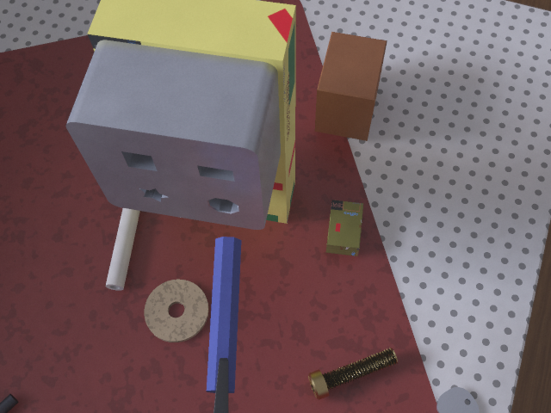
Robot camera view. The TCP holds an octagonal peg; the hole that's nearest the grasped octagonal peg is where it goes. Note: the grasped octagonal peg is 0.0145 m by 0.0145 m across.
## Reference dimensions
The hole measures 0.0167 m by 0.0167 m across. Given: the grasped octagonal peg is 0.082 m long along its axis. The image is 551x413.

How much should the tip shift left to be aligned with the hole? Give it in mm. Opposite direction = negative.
8
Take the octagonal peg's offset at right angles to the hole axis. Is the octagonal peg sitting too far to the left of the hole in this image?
No
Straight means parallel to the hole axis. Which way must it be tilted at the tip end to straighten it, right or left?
right
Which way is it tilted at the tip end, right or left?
left
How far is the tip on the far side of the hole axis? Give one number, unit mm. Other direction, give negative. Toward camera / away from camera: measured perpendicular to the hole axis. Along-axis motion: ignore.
4
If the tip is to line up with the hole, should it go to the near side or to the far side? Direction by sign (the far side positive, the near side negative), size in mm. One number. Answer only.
-4
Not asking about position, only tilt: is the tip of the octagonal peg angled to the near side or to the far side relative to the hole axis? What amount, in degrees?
Near side, 2°
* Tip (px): (228, 241)
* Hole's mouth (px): (223, 206)
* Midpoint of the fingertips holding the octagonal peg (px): (223, 361)
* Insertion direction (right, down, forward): [0.19, -0.89, 0.42]
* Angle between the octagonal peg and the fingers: 0°
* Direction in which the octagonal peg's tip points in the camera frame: [0.02, -0.93, 0.37]
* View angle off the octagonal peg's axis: 71°
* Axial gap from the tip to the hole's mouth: 18 mm
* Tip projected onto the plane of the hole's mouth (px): (235, 211)
